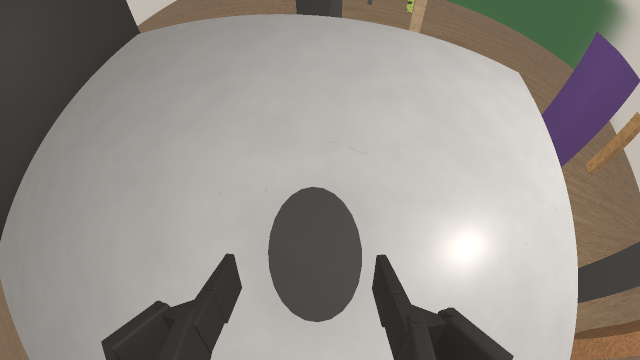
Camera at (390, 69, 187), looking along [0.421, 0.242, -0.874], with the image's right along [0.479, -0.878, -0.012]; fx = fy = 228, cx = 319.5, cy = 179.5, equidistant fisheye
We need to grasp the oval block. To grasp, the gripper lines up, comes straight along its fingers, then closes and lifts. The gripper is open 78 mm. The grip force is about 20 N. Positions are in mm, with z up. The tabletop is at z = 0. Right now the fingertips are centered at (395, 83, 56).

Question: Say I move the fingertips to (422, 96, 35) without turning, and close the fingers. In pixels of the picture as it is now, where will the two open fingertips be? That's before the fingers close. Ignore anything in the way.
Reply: (255, 234) and (367, 233)

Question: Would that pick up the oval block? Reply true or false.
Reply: true
